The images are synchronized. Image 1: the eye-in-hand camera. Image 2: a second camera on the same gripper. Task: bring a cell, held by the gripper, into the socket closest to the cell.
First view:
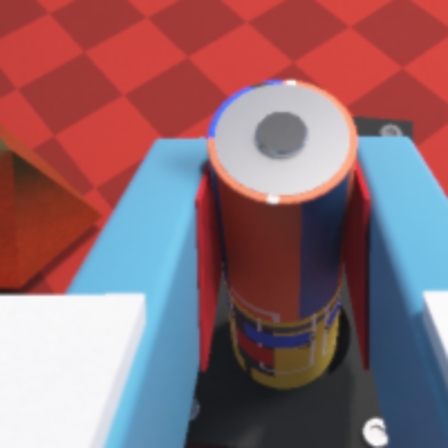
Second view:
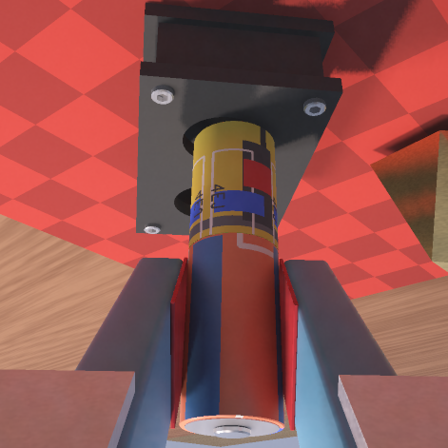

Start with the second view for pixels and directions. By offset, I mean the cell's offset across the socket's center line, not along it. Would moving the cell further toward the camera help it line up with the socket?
No
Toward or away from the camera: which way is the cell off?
Toward the camera
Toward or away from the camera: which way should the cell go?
Away from the camera
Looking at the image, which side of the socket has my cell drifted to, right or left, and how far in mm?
Right, 3.0 mm
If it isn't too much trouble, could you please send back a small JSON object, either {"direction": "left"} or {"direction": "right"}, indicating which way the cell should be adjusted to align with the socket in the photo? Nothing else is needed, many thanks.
{"direction": "left"}
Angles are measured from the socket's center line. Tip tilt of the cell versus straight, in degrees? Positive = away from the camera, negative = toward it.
+2°
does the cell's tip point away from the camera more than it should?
yes
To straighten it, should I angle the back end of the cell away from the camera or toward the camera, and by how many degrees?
Away from the camera, 2 degrees
